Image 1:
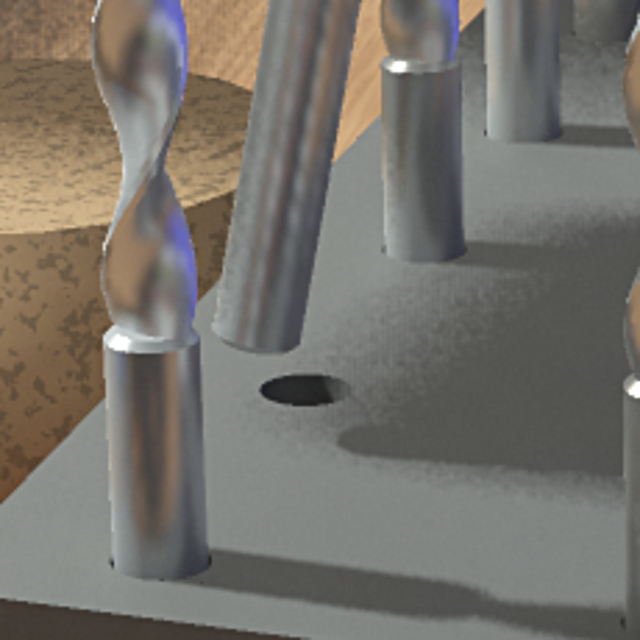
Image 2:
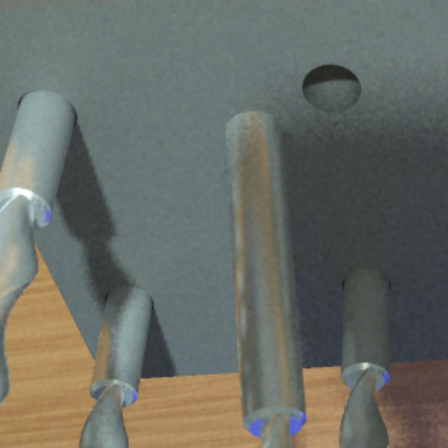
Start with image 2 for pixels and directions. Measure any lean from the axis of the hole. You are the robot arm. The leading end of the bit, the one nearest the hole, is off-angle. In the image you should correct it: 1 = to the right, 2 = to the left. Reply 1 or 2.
1
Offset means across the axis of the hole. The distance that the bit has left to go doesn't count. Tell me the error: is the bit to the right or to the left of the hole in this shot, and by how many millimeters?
To the left, 7.8 millimeters
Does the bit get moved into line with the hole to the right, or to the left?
right
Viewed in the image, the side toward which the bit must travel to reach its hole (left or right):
Right
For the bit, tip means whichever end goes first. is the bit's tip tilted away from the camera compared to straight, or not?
no
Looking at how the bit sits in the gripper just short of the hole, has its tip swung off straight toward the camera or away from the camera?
Its tip has swung 8° toward the camera.
